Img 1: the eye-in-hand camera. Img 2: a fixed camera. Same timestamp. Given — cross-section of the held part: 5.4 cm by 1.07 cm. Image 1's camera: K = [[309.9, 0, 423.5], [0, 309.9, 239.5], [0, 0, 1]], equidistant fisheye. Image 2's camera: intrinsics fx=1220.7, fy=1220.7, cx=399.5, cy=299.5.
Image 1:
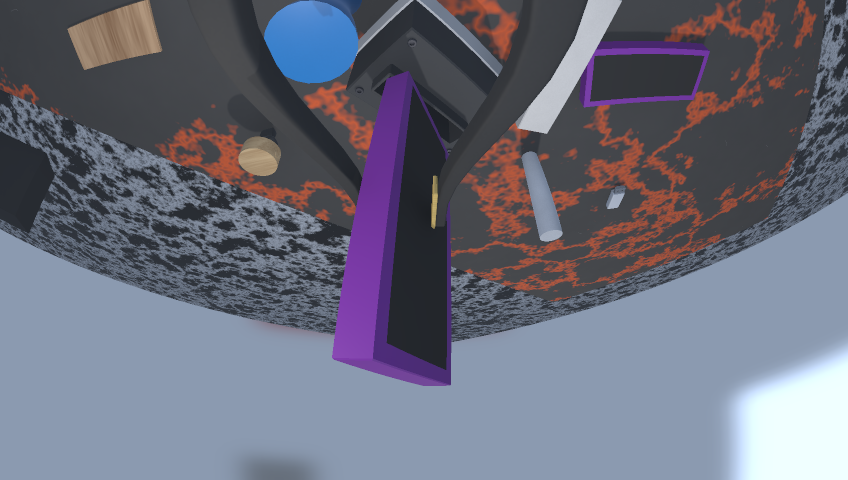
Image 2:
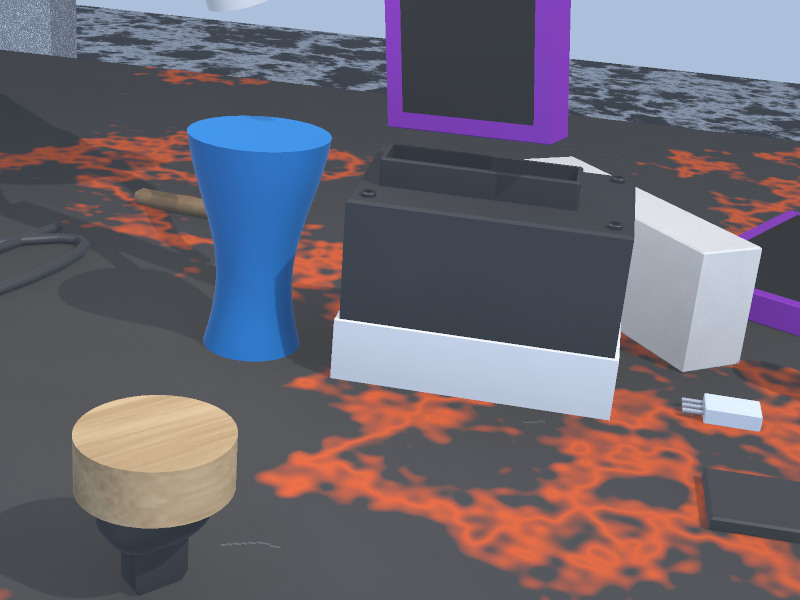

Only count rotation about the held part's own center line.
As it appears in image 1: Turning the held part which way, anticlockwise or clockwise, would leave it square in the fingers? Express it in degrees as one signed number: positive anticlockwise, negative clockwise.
-22
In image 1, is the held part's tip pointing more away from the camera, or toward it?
away
